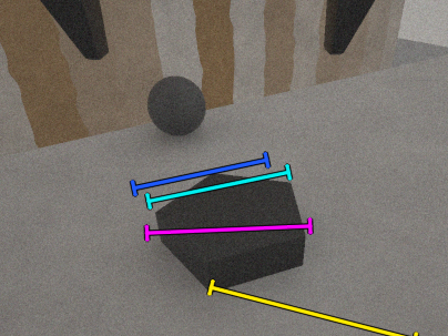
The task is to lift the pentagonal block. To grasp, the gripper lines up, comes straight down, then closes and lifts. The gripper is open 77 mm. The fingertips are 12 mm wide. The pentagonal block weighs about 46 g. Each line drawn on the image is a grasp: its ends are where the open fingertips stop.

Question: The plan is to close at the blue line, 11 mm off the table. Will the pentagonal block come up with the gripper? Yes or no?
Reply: No
